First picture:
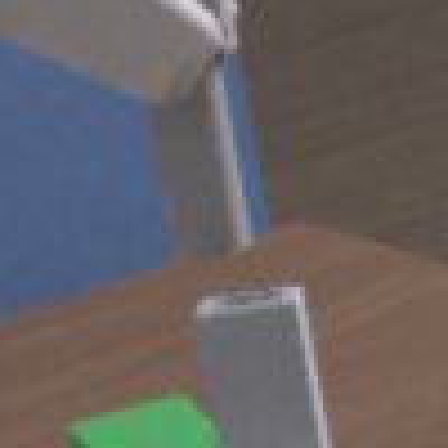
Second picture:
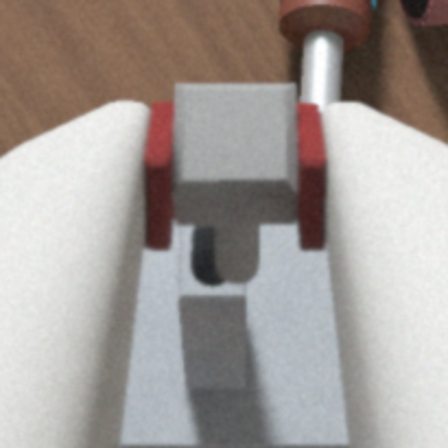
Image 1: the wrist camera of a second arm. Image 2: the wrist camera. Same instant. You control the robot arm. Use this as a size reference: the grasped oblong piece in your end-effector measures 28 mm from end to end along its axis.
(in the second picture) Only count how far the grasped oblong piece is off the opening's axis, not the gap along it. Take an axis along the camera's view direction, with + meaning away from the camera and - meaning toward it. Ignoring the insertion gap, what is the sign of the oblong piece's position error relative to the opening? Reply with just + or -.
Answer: -

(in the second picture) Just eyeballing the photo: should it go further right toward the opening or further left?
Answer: It should go further left.
